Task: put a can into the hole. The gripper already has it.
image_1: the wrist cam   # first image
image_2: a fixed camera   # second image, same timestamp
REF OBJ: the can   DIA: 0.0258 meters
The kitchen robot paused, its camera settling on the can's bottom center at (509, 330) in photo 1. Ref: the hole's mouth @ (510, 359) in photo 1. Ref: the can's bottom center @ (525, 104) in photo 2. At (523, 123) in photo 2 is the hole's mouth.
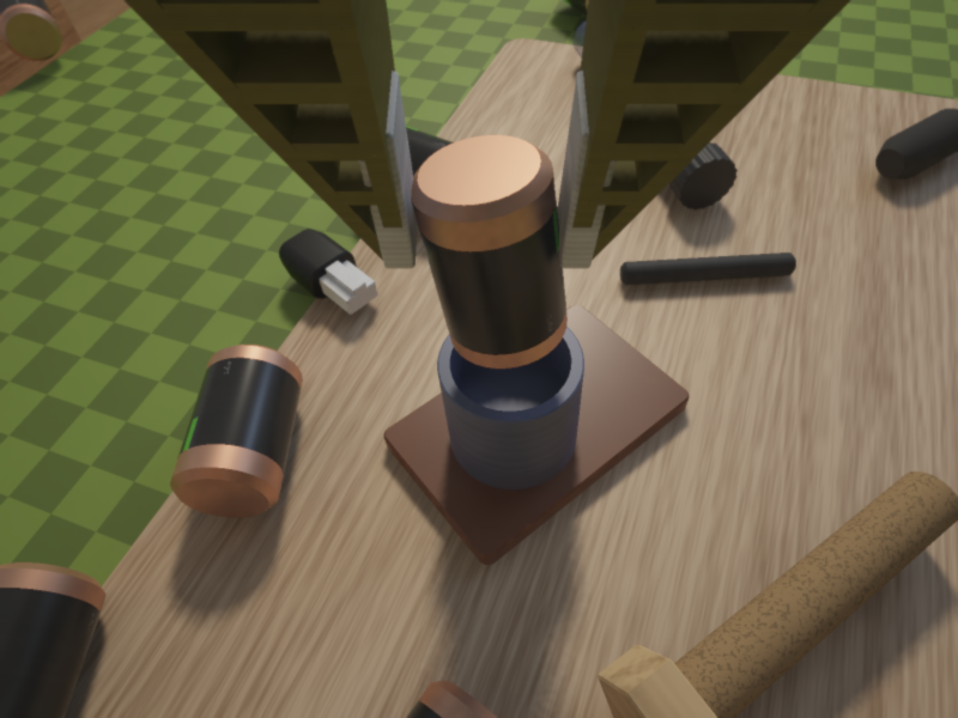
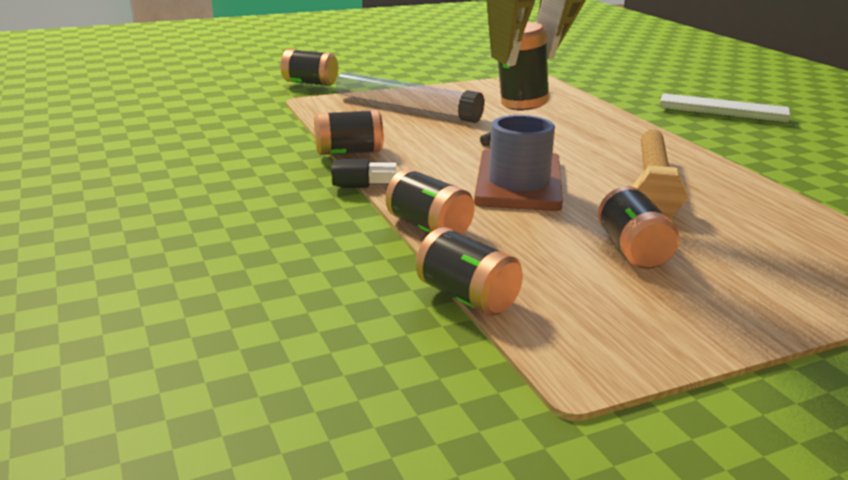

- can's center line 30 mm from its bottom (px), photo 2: (521, 48)
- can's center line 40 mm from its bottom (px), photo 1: (479, 171)
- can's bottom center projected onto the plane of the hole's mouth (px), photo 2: (523, 124)
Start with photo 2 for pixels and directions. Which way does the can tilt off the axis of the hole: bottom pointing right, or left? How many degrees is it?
right, 7.4 degrees
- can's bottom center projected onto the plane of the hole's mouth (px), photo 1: (510, 361)
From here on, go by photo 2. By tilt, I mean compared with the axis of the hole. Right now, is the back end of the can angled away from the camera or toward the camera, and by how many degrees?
Toward the camera, 1.9 degrees
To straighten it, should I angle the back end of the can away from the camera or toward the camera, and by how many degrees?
Away from the camera, 1.9 degrees
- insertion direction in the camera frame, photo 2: [-0.02, 0.90, 0.44]
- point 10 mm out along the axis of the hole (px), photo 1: (509, 332)
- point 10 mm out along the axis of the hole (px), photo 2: (524, 106)
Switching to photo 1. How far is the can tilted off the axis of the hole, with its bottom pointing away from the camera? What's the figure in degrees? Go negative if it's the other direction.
-4.7
